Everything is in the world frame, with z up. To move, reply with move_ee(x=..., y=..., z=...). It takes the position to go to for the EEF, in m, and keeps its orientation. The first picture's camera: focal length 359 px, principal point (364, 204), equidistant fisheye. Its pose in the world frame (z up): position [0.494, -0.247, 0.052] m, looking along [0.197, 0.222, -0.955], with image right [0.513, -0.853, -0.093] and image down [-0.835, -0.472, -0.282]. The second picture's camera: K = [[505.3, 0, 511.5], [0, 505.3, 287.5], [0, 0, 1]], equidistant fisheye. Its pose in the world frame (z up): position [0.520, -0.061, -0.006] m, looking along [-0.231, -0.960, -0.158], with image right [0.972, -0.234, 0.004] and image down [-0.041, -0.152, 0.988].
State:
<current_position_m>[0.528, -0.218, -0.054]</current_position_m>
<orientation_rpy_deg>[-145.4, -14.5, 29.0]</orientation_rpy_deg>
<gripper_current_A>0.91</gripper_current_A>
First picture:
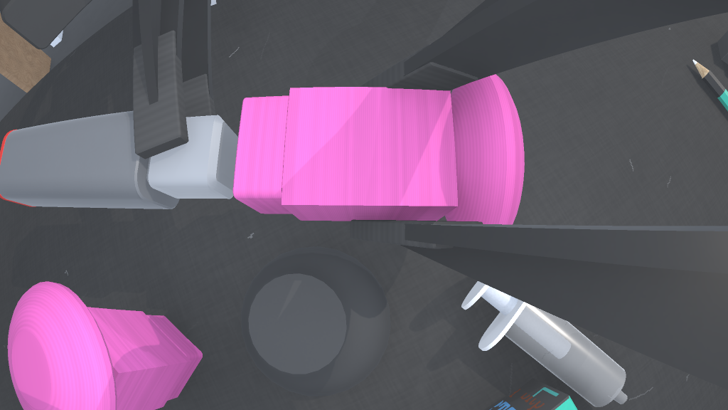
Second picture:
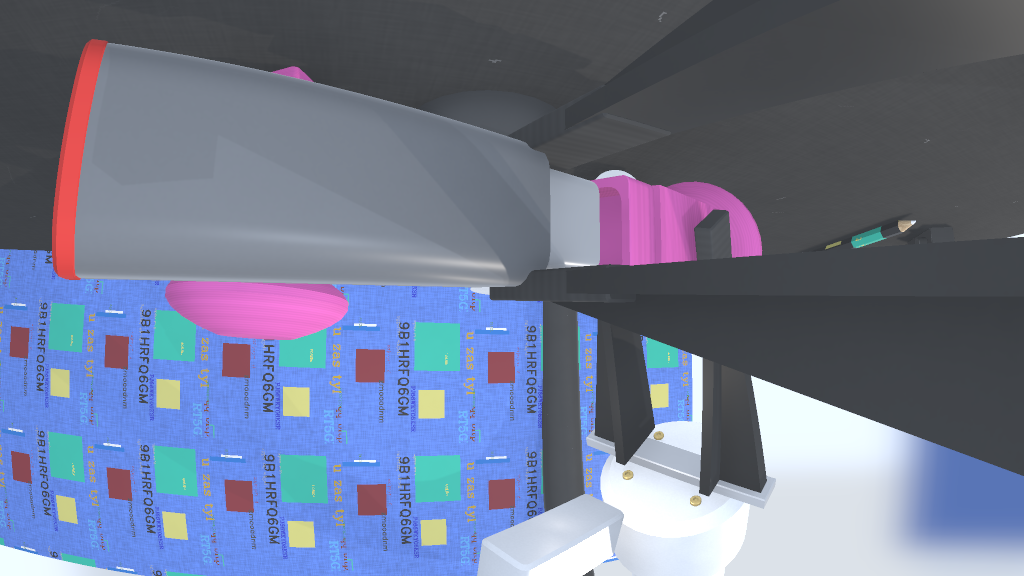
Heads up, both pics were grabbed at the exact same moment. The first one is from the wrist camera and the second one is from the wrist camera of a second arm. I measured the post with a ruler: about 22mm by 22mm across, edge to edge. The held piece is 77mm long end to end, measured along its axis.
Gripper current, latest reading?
0.91 A
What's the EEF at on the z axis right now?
-0.054 m
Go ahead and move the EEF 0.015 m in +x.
move_ee(x=0.543, y=-0.218, z=-0.054)
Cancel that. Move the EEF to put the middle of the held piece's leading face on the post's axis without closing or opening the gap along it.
move_ee(x=0.529, y=-0.218, z=-0.054)
